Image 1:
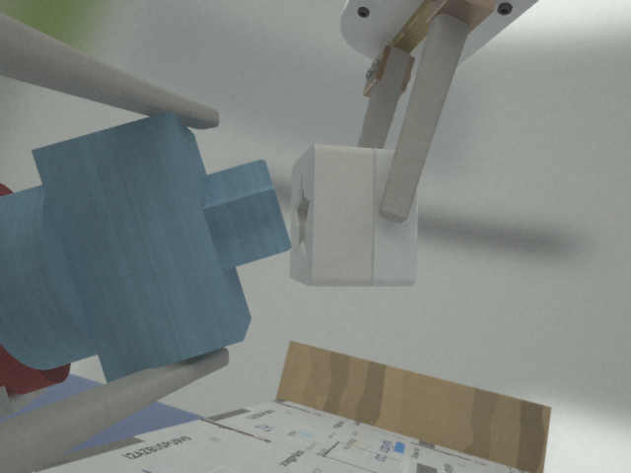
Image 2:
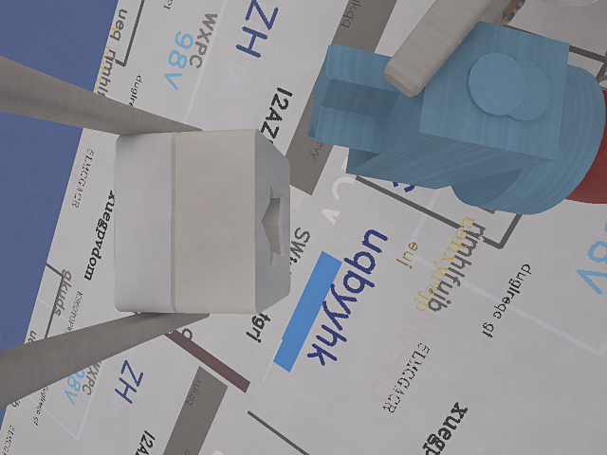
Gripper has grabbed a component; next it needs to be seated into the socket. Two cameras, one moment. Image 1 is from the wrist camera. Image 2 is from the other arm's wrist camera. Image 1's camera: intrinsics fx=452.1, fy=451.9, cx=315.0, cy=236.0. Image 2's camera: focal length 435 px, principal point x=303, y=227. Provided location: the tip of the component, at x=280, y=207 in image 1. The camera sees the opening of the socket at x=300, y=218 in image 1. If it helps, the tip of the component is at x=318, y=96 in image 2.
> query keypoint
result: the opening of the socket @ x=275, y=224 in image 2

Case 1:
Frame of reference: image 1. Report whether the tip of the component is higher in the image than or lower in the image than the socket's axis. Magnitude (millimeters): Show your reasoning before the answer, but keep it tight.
Tip at x=280, y=207, socket at x=300, y=218
Gap along the axis ≈ 11.8 mm
Pushed straight in, it lands at x=323, y=209
Its miss has a component of 9.4 px up in the image
Scale that way ≈ 3.26 px/mm
Offset = 9.4 / 3.26 = 2.9 mm
Answer: 2.9 mm higher
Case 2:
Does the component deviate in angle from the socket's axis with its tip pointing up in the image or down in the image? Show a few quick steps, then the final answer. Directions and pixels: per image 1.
Tip at x=280, y=207
50 mm back along its center line: x=93, y=263
If it were straight, that would be at x=73, y=199
The difference has a component of 65.4 px down in the image
At about 4.0 px/mm, that's 65.4 / 4.0 = 16.4 mm
Its back end leans asin(16.4 / 50) = 19° that way, so its tip points up in the image
Answer: up
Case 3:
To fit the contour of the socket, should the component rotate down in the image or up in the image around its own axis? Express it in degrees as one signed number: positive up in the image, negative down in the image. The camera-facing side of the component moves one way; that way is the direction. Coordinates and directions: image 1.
1
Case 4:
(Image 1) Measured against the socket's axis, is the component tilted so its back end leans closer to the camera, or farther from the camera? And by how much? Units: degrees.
8 deg farther
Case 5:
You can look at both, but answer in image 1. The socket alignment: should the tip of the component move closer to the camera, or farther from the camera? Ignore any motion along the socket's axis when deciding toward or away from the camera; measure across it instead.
farther
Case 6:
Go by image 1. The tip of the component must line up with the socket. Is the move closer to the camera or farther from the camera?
farther
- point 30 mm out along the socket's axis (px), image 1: x=210, y=215
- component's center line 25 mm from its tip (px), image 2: x=406, y=115
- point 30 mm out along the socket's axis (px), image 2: x=389, y=222
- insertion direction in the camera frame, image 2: [-0.99, 0.01, 0.15]
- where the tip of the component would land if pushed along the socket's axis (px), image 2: x=274, y=99
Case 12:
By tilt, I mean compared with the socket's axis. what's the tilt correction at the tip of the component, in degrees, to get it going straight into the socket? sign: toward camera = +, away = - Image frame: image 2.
-17°
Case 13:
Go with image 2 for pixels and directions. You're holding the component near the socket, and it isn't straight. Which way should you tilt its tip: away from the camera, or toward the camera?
away
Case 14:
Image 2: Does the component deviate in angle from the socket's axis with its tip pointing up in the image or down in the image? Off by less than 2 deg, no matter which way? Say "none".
up
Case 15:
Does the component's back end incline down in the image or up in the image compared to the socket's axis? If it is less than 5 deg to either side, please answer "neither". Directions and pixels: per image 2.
down
